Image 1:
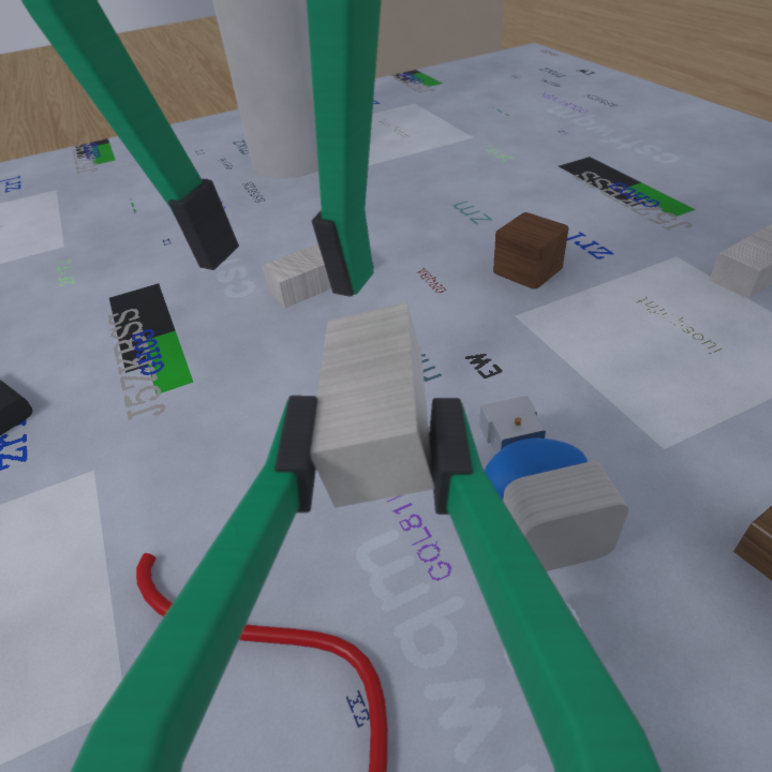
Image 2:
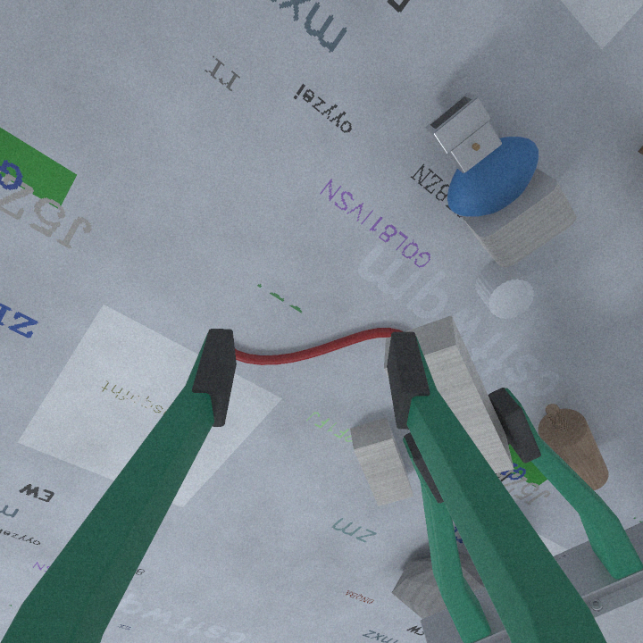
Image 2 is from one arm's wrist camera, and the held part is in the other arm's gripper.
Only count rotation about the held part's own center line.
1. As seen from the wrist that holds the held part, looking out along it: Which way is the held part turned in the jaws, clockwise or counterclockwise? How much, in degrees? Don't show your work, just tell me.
counterclockwise, 16°
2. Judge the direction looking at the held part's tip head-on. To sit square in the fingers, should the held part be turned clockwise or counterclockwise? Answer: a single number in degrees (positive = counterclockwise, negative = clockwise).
+16
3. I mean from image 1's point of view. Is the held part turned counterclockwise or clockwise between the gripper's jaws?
counterclockwise
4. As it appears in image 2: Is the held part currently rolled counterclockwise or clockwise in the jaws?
clockwise
